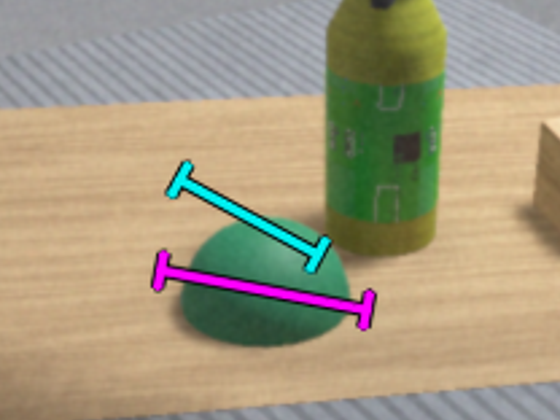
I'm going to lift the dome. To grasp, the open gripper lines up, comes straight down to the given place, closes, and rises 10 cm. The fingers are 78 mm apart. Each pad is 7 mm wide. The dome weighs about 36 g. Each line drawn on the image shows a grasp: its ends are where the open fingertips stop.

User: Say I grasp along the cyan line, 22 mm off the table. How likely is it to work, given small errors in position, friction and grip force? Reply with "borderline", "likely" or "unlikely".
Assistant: unlikely
